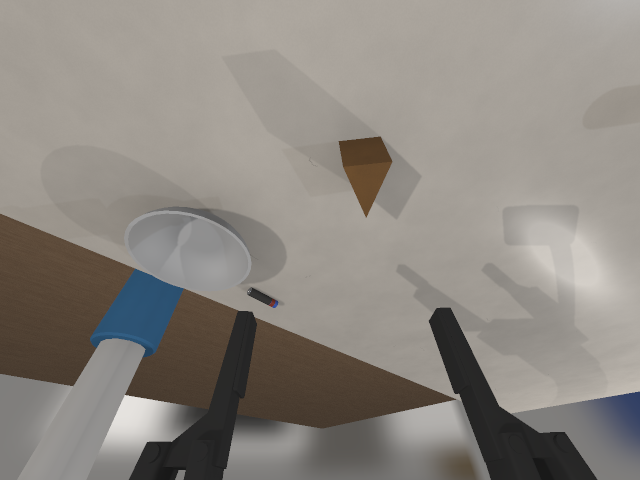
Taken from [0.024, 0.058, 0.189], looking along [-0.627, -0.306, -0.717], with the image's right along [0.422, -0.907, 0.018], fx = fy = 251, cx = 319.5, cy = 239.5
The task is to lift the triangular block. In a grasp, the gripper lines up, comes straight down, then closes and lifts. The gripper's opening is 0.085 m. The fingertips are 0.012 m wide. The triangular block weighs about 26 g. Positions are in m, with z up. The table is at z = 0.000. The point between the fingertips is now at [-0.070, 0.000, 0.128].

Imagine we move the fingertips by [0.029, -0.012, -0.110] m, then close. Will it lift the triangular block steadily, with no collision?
Yes
